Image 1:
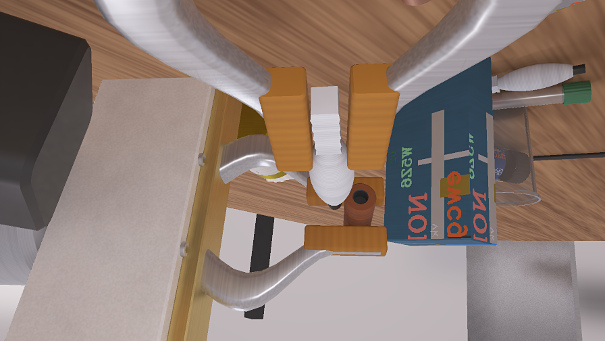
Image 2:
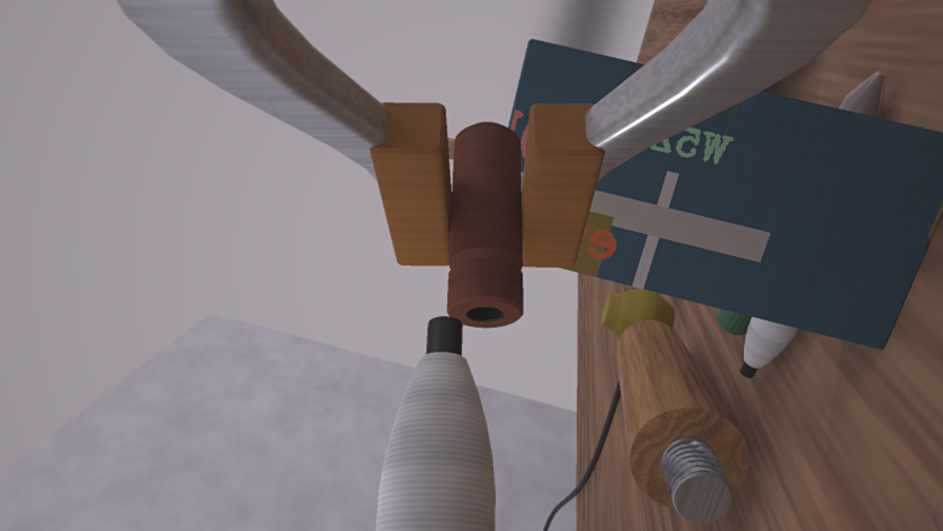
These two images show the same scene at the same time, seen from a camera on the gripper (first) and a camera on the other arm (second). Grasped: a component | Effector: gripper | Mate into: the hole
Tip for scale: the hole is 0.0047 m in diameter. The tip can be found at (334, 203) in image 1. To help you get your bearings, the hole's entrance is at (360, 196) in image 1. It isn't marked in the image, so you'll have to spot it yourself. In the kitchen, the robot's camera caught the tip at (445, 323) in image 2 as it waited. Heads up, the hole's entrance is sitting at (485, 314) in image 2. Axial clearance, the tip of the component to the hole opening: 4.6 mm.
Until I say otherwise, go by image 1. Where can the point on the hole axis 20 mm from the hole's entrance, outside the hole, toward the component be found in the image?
(364, 166)
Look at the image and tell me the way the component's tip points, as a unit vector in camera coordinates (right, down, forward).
[0.11, 0.49, 0.87]
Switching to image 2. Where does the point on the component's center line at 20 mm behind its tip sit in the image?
(437, 503)
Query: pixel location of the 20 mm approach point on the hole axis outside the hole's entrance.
(483, 472)
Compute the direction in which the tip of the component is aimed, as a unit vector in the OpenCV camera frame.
[0.02, -0.86, 0.50]
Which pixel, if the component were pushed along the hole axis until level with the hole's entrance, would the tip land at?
(446, 287)
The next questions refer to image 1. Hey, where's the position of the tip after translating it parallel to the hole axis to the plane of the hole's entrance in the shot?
(334, 209)
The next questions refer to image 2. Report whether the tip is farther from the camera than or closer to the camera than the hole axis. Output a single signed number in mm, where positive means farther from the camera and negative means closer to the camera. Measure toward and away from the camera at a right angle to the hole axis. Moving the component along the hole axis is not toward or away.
-8.1
